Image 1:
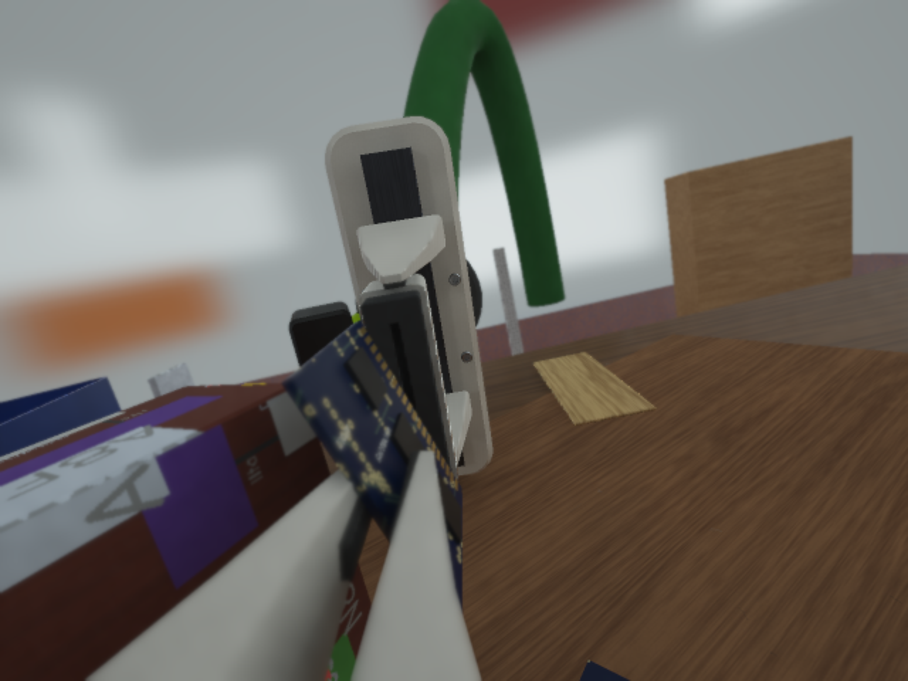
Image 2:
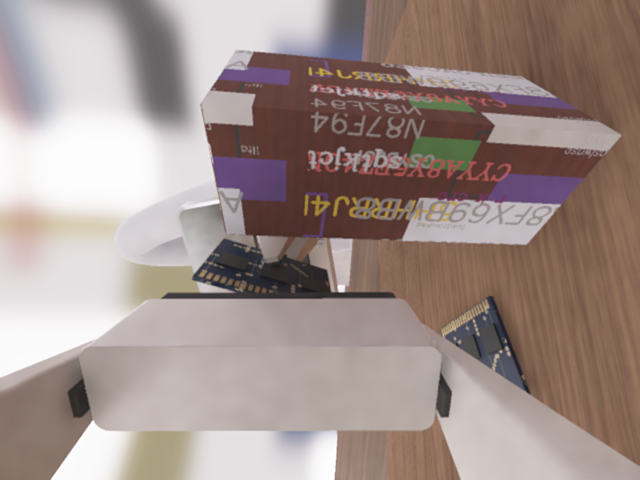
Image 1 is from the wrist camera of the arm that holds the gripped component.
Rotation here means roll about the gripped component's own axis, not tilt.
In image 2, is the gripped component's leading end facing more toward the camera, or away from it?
Toward
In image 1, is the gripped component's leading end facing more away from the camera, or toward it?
Away
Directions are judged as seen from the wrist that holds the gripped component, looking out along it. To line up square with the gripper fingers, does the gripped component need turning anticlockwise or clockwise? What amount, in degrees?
Clockwise, 29 degrees
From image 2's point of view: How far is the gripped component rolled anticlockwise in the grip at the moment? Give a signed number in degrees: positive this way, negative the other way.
-29
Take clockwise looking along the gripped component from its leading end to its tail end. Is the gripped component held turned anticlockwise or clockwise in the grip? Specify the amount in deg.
Clockwise, 29 degrees
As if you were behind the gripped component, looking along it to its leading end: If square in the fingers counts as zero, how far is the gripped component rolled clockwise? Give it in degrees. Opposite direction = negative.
-29
